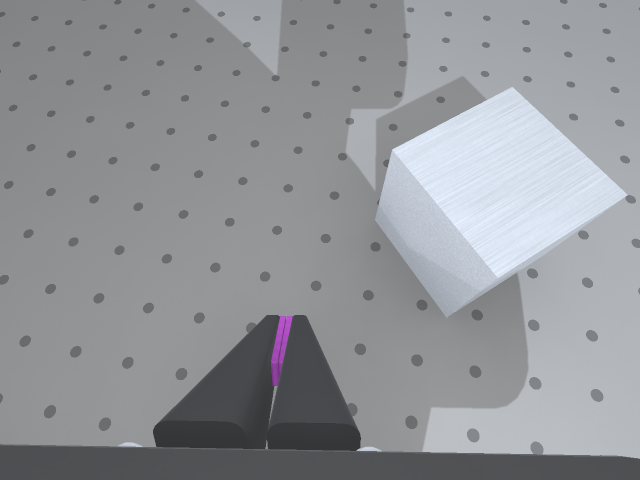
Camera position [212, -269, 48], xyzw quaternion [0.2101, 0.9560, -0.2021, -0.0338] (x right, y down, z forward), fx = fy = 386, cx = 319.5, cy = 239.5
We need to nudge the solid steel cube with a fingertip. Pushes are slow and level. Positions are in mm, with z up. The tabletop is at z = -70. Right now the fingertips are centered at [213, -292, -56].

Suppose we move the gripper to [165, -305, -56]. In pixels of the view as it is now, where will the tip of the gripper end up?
[419, 218]

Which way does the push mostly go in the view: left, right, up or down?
right

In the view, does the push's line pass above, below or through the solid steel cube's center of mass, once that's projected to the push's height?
Above it

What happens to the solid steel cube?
It slides, and turns clockwise by about 10° (seen from above).
